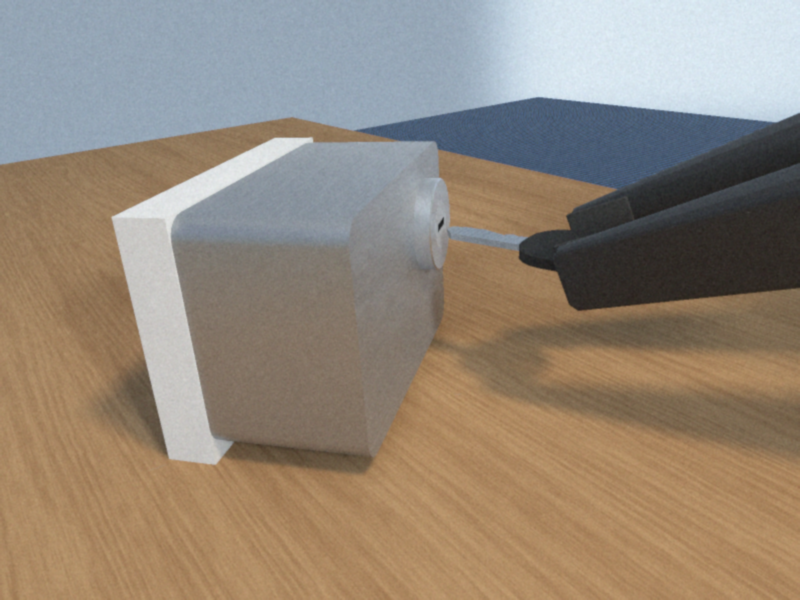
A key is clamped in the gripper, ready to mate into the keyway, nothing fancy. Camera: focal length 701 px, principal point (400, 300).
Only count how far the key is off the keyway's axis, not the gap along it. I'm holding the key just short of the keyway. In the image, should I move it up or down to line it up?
up
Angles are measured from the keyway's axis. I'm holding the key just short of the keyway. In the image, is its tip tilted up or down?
Up
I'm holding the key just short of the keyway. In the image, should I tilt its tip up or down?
Down
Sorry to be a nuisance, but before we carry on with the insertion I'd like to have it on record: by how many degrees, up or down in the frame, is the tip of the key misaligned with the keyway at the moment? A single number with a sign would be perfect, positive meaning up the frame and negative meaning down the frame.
+6.7°
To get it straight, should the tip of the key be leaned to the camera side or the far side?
Lean it 20.1° to the camera side.
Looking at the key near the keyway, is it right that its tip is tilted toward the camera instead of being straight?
No
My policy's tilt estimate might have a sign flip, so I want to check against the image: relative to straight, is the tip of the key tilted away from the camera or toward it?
The tip is tilted away from the camera.
